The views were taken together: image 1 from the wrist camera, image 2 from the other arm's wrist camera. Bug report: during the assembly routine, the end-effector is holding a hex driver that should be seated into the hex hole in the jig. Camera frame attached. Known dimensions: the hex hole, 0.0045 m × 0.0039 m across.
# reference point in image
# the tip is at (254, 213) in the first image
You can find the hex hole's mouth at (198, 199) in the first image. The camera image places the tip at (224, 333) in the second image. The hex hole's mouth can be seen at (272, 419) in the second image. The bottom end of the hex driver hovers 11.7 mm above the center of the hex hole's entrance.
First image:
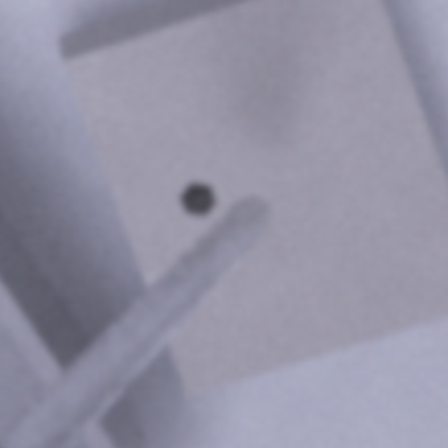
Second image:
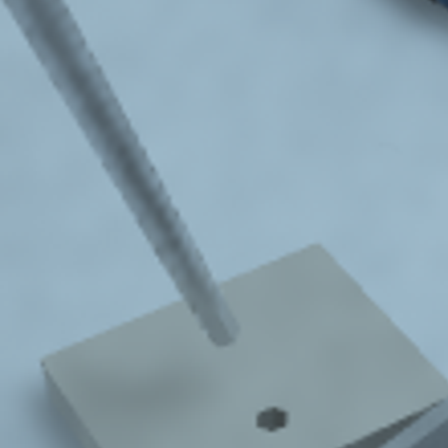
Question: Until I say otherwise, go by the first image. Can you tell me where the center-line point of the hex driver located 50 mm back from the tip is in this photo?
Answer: (111, 362)

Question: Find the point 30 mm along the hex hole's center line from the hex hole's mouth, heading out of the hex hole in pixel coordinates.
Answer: (240, 336)

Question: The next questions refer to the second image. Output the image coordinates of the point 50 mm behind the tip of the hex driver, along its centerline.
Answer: (100, 117)

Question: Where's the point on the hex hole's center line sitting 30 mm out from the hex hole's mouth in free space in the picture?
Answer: (244, 230)

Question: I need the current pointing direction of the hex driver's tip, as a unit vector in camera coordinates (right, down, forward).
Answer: [0.11, 0.24, 0.97]

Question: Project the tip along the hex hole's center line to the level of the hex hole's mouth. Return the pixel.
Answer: (235, 401)

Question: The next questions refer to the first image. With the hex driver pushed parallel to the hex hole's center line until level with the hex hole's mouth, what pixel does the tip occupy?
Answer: (237, 165)

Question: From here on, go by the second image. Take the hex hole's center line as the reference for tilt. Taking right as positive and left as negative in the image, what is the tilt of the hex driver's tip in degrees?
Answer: 8.5°

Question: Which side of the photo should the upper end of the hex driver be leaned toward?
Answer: The right.

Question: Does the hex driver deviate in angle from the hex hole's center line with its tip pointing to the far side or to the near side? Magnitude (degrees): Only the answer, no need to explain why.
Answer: far side, 23.8°

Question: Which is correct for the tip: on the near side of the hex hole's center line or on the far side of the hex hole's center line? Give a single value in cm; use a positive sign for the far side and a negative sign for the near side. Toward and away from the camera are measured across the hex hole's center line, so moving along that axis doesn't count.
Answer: 0.4

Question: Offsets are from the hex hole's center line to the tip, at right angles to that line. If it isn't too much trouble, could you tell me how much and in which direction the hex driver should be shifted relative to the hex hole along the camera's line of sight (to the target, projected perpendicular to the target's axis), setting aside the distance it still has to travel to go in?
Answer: 4 mm toward the camera

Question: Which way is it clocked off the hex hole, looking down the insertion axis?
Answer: Clockwise

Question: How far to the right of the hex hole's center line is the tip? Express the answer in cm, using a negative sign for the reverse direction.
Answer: -0.4

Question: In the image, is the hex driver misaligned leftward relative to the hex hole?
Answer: Yes
